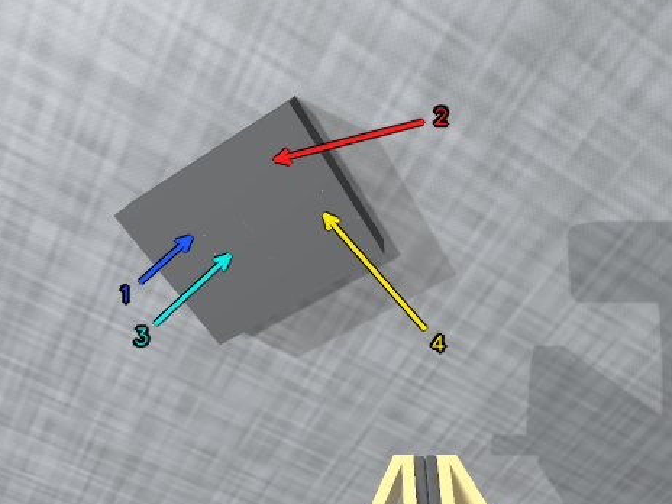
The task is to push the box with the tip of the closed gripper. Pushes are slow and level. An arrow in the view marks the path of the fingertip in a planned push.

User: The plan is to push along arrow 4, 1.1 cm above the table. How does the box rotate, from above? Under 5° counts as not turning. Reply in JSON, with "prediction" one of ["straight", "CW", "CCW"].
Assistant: {"prediction": "CCW"}
